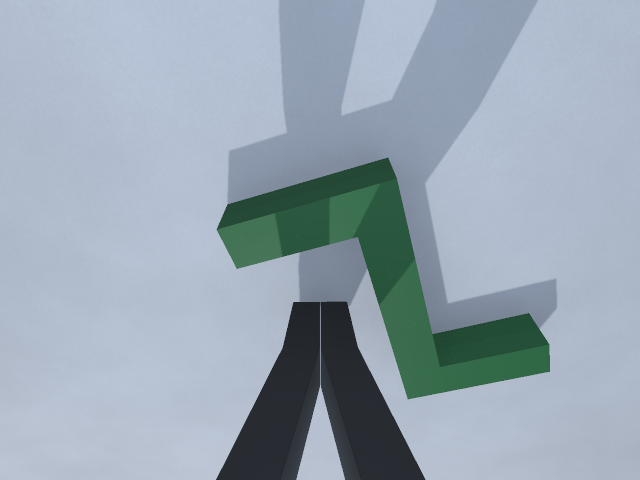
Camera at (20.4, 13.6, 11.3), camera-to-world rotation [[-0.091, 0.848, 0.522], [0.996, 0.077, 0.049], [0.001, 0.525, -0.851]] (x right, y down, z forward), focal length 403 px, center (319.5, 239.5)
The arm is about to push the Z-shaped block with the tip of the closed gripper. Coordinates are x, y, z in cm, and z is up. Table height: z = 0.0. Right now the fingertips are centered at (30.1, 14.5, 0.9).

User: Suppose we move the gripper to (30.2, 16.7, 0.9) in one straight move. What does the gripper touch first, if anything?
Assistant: The Z-shaped block

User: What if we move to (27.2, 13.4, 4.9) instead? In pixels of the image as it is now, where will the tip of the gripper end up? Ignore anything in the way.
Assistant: (283, 348)

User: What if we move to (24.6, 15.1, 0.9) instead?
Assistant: (362, 176)

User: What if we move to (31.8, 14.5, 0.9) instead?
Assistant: (315, 356)
